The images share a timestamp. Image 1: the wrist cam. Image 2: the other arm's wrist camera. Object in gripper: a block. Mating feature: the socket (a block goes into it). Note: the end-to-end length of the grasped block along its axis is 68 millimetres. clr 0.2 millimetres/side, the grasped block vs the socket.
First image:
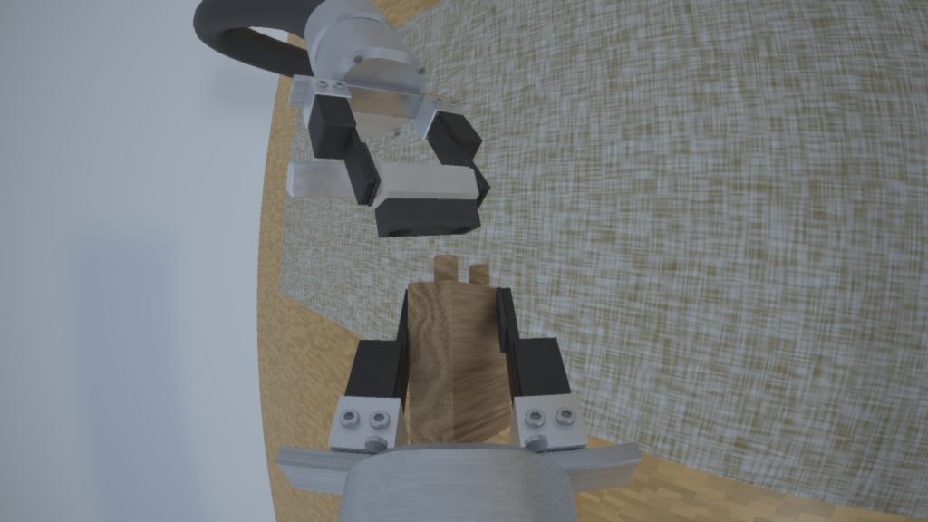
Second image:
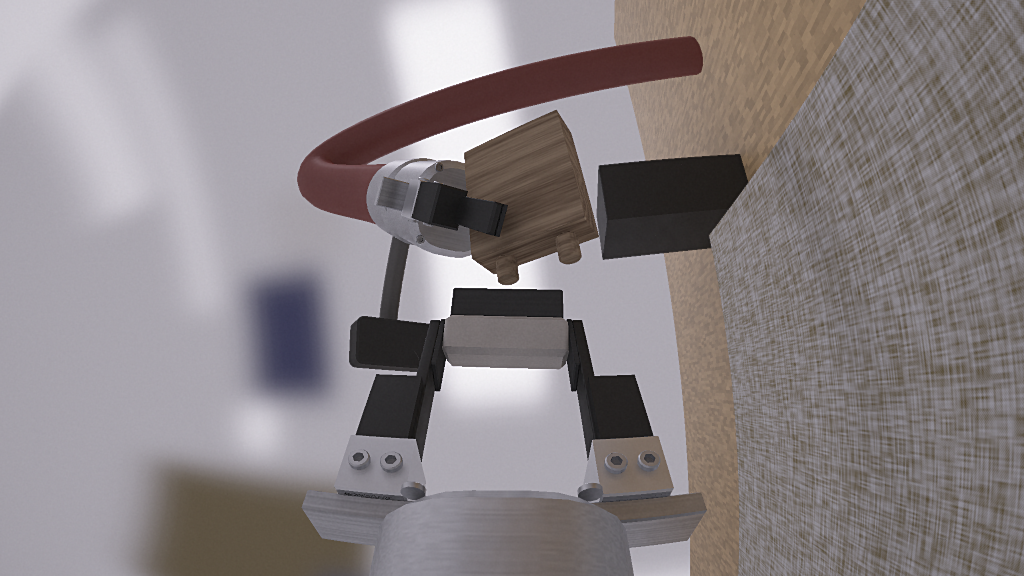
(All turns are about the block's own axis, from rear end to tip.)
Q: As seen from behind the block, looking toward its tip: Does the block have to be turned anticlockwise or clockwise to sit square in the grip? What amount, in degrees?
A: Clockwise, 29°

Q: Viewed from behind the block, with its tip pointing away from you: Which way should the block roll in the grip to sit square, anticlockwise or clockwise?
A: Clockwise

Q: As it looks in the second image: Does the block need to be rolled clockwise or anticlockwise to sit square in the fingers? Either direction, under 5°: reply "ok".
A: Anticlockwise
